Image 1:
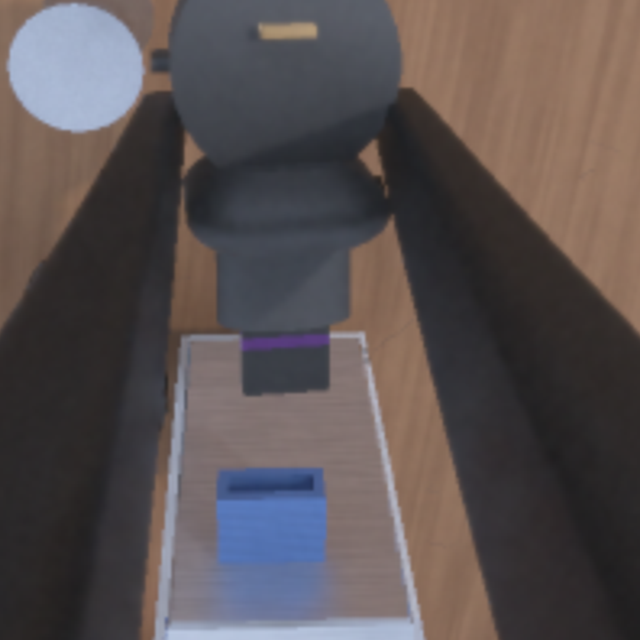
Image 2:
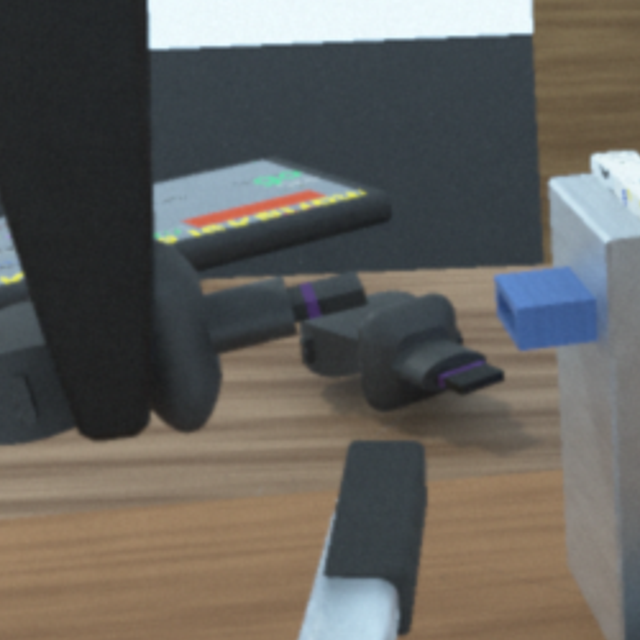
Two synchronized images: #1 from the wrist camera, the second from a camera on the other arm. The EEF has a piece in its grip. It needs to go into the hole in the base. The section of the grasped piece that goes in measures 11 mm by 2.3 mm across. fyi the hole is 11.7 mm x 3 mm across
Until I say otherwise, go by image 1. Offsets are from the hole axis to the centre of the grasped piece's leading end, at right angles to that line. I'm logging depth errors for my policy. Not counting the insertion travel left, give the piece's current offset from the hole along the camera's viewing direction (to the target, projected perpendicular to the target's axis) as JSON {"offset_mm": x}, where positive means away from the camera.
{"offset_mm": -5}

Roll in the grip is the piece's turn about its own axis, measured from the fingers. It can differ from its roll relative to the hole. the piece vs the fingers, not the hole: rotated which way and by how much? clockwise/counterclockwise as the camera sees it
counterclockwise, 5°

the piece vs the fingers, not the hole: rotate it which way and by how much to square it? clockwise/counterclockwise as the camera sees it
clockwise, 5°

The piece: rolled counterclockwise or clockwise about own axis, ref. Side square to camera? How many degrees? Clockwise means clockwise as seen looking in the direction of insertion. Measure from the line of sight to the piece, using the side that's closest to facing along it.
7° counterclockwise

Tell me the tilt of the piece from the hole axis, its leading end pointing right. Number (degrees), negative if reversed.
0

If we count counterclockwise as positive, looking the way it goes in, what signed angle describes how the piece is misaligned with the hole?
5°

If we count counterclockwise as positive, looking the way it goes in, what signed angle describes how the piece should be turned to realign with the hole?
-5°

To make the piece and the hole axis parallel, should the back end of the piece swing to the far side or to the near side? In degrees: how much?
7° to the near side
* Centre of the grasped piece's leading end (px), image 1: (285, 389)
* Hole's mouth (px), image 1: (270, 483)
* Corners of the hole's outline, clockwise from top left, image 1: (228, 476), (312, 474), (314, 490), (227, 492)
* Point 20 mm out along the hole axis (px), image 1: (269, 357)
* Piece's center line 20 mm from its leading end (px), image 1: (283, 238)
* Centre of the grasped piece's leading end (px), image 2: (361, 287)
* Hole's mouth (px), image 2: (506, 312)
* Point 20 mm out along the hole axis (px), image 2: (358, 330)
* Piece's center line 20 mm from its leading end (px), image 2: (211, 324)
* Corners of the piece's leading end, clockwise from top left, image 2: (355, 271), (364, 288), (368, 304), (359, 286)
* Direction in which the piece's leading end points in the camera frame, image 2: [0.95, -0.24, 0.18]
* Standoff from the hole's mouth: 19 mm
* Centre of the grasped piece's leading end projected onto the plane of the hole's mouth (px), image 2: (501, 271)
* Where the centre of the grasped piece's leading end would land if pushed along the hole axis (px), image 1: (286, 511)
